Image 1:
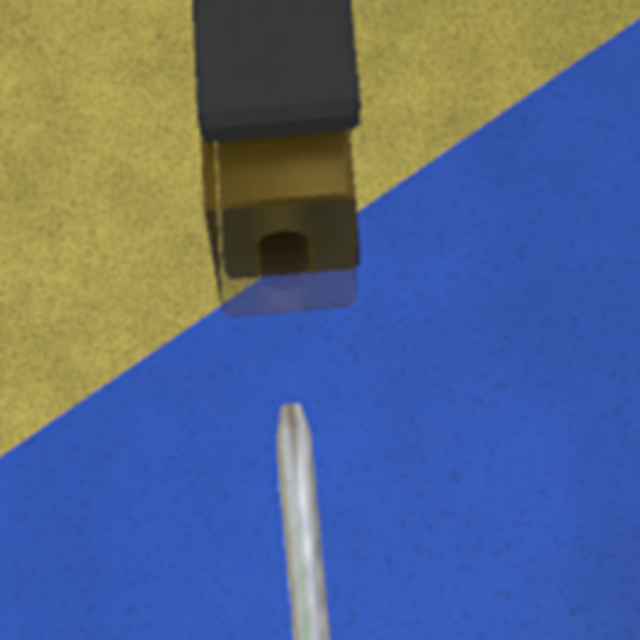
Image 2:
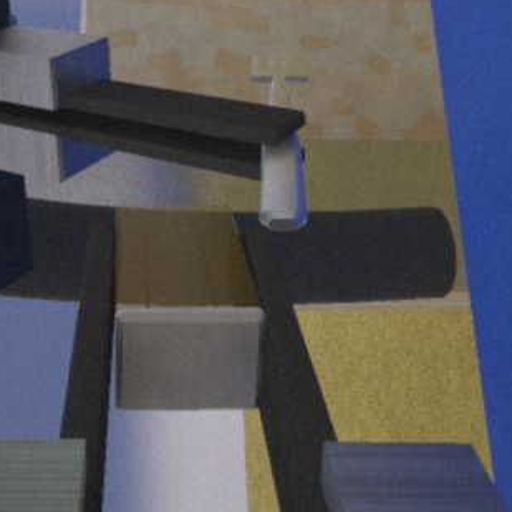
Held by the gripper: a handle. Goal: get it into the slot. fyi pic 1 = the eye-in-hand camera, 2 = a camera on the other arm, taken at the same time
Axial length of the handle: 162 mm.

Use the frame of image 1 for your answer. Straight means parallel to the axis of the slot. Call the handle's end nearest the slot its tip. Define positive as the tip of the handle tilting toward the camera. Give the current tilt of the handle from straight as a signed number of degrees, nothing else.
10
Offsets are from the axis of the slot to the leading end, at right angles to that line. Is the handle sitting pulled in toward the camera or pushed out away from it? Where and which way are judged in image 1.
Pushed out away from the camera, 21 mm.
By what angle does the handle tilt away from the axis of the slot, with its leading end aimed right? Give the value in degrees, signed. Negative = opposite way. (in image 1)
-1
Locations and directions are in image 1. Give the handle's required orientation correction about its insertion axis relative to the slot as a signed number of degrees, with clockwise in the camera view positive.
-4°
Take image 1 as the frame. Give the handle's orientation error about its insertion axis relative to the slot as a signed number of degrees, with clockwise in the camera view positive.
4°
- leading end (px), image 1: [290, 411]
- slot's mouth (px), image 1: [284, 261]
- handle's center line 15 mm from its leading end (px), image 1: [301, 532]
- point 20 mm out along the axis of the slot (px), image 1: [295, 429]
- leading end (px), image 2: [283, 224]
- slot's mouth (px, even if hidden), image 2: [172, 243]
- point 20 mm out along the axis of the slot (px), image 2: [166, 201]
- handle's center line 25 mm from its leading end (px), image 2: [282, 180]
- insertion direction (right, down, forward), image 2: [0.04, 0.26, -0.96]
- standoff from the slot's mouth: 7 mm
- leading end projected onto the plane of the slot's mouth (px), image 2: [290, 239]
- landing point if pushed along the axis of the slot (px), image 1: [287, 363]
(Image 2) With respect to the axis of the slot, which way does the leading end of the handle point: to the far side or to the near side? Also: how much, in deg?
4° to the near side
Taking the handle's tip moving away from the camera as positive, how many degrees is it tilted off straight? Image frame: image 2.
-4°
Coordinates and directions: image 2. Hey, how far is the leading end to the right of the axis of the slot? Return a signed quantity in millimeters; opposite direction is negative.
20
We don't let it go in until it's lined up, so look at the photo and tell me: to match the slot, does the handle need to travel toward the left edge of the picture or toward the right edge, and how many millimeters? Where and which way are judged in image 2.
Toward the left edge, 20 mm
